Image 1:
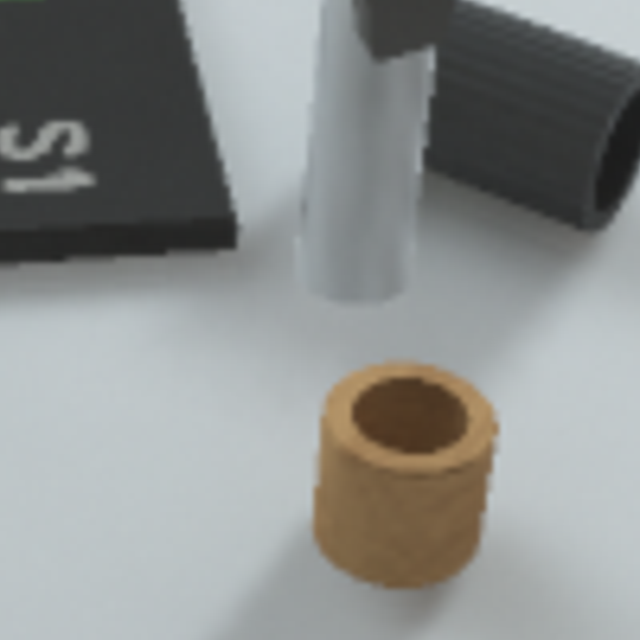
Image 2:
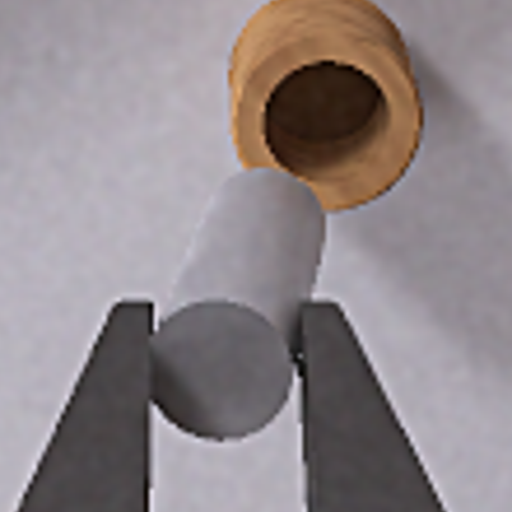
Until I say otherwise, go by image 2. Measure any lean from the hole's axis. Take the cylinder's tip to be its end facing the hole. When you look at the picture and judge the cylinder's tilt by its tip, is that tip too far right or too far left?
The tip is too far right.
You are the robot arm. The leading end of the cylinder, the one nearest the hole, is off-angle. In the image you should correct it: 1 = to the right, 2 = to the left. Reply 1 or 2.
2
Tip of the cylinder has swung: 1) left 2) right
2
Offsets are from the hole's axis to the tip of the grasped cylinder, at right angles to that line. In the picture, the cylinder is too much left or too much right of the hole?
Too much left
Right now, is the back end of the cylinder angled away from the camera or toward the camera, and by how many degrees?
Toward the camera, 4.4 degrees
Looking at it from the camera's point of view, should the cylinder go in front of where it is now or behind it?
front
